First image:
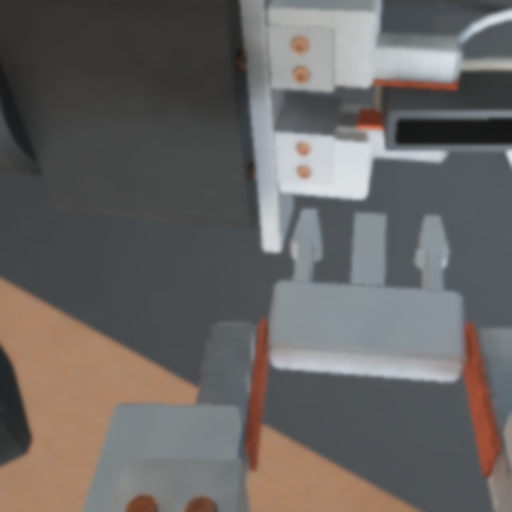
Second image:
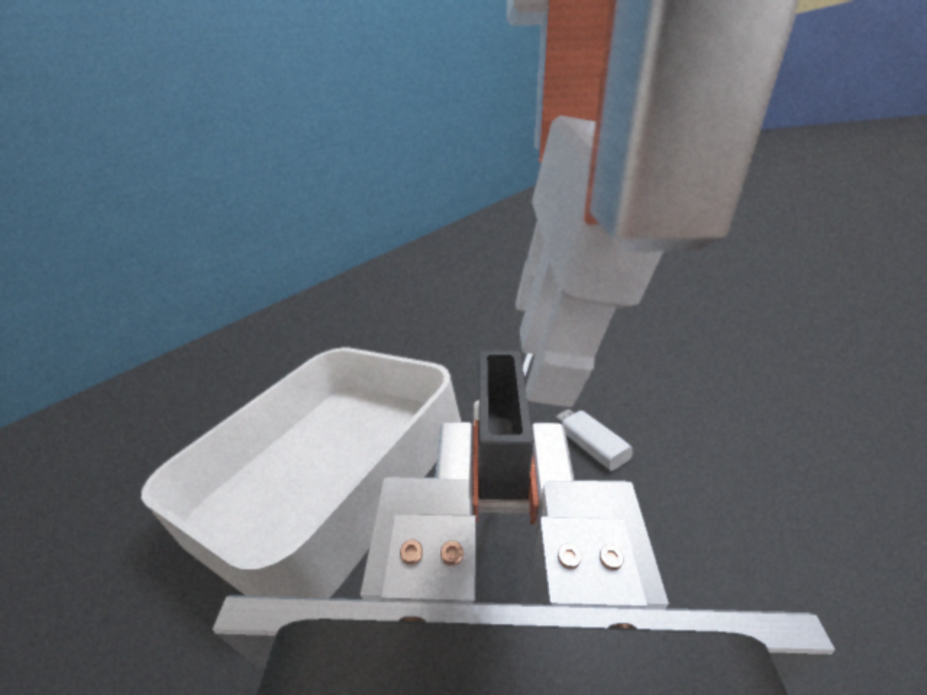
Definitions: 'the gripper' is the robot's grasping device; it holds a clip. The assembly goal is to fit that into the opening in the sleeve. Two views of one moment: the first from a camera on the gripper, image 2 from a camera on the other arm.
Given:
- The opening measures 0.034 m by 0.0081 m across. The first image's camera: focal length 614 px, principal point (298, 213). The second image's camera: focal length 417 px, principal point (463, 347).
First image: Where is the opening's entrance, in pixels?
(463, 131)
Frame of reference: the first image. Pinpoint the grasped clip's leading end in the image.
(369, 222)
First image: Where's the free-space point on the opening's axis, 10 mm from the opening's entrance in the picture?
(470, 155)
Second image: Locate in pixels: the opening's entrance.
(502, 389)
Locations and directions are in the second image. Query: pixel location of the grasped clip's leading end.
(540, 346)
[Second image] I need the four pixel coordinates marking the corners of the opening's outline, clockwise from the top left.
(486, 354), (513, 354), (523, 435), (488, 434)
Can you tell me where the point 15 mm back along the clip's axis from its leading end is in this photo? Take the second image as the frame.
(564, 270)
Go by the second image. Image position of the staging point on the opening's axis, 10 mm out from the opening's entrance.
(504, 358)
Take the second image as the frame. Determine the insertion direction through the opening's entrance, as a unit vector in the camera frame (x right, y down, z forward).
[0.02, 0.84, 0.53]
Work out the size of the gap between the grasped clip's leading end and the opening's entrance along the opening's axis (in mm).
29.1
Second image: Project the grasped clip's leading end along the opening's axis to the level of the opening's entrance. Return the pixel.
(529, 459)
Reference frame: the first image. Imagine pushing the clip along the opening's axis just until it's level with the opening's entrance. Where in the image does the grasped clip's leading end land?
(365, 147)
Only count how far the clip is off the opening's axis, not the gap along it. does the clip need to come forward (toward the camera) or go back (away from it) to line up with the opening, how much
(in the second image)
back, 23.7 mm
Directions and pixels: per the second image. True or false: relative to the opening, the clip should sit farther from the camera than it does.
True
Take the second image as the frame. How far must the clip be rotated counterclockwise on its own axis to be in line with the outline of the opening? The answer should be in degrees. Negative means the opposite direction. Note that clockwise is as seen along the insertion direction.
0
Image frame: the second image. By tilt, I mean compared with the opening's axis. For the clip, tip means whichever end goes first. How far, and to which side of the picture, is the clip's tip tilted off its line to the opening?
10° to the left
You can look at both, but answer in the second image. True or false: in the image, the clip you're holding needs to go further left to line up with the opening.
True
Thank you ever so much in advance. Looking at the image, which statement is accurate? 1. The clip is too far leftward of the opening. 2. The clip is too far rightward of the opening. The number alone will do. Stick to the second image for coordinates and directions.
2
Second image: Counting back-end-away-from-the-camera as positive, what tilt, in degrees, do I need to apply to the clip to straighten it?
3 degrees
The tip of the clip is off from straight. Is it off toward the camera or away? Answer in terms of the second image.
away
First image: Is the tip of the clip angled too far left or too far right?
Too far right
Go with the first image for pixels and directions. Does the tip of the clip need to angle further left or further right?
Further left
